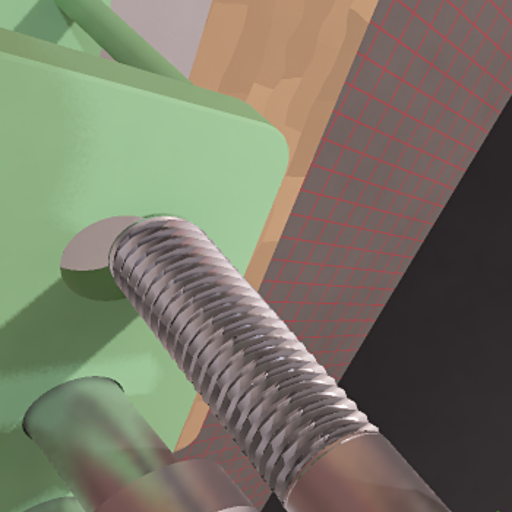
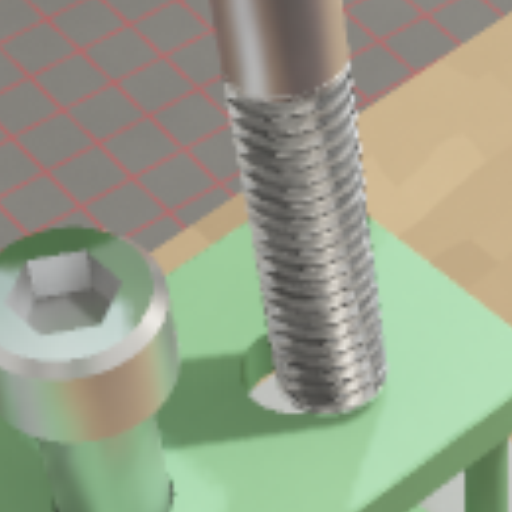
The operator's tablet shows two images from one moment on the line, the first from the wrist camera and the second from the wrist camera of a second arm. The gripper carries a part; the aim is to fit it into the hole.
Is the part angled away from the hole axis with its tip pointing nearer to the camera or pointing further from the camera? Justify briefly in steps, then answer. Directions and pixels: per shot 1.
If it were straight, the part would be seen about 45° from end-on
It's seen about 40° from end-on
Its rear end leans 45 - 40 = 5° nearer to the camera, so its tip points further from the camera
=> Further

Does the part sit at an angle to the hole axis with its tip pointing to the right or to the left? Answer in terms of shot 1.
Right

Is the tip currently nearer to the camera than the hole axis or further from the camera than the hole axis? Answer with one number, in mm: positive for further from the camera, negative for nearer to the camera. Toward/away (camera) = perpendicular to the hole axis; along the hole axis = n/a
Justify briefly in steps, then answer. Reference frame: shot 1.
Shot 1: tip at (159, 254), hole at (119, 259)
Shot 2: tip at (332, 378), hole at (297, 368)
Let g be the gap along the axis, d the offset away from shot 1's camera, and s the offset to the right in shot 1
s ≈ 3.8 mm
In shot 1 it looks 1.8 mm out along the axis: 0.69 g + 0.72 d - 0.02 s = 1.8
In shot 2 it looks -1.4 mm out along the axis: 0.67 g - 0.73 d - 0.11 s = -1.4
Solving: g = 0.7 mm, d = 2.0 mm
=> 2.0
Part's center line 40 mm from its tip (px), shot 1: (343, 481)
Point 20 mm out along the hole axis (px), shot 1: (215, 367)
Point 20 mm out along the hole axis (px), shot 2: (280, 229)
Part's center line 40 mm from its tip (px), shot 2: (283, 50)
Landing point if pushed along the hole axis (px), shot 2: (333, 382)
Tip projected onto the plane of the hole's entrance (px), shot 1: (156, 251)

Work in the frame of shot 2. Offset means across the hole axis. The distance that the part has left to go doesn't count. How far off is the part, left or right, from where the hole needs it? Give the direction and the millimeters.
3.5 mm right
